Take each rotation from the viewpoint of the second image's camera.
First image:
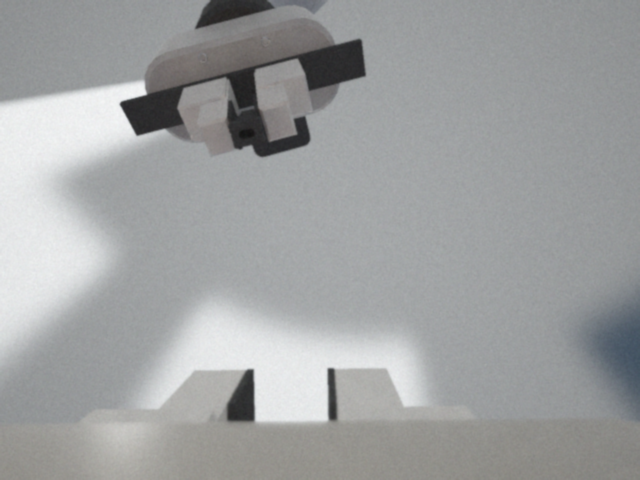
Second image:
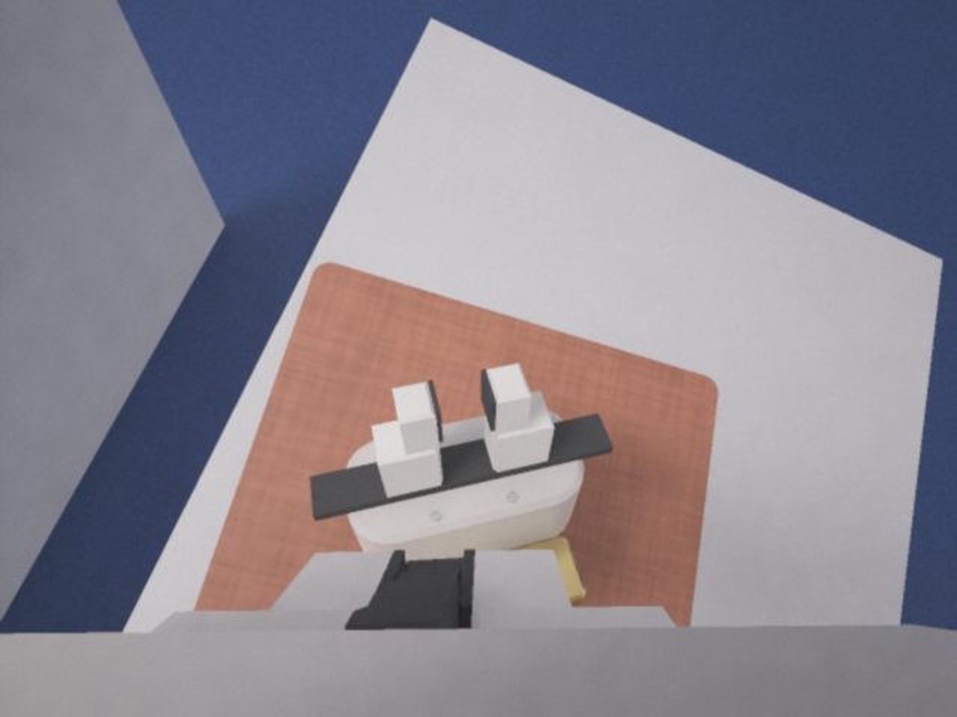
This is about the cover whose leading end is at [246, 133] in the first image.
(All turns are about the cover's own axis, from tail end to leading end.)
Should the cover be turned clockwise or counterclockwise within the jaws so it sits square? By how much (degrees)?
2° clockwise
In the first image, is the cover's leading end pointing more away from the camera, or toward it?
Toward
